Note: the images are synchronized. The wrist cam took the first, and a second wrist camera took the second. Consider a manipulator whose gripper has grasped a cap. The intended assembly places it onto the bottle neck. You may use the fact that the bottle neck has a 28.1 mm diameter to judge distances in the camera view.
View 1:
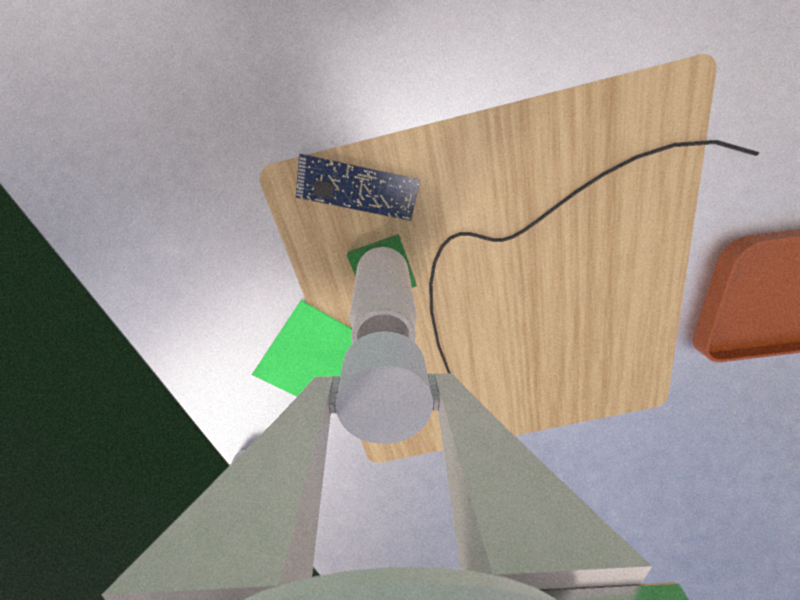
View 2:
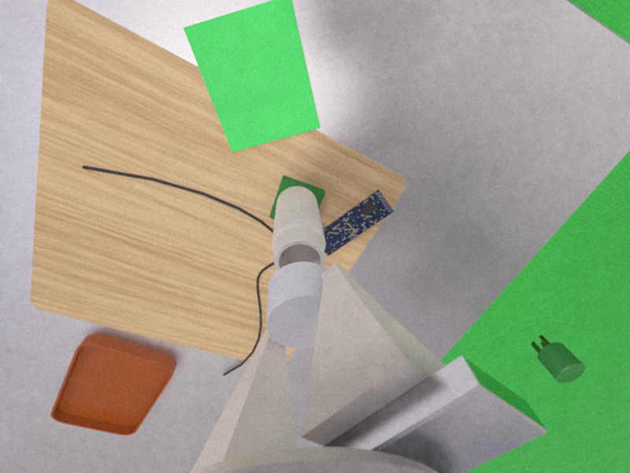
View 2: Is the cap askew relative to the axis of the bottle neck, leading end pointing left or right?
left
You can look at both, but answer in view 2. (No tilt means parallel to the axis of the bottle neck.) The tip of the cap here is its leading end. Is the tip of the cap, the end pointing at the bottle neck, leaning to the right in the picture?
No
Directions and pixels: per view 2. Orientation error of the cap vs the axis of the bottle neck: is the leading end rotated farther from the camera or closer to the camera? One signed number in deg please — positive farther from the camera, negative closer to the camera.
-2
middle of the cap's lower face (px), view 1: [384, 367]
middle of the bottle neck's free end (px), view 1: [383, 337]
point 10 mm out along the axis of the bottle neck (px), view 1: [383, 350]
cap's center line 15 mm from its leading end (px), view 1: [384, 392]
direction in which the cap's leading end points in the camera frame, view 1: [-0.05, -0.39, 0.92]
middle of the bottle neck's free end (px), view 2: [299, 262]
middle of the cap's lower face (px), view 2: [301, 287]
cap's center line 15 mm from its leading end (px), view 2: [303, 310]
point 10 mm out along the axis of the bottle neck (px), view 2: [300, 273]
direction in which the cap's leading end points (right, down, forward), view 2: [-0.12, -0.52, 0.85]
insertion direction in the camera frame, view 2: [-0.08, -0.49, 0.87]
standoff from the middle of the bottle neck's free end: 21 mm
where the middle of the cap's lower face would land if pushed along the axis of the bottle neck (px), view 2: [299, 262]
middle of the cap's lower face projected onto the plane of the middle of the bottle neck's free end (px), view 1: [383, 337]
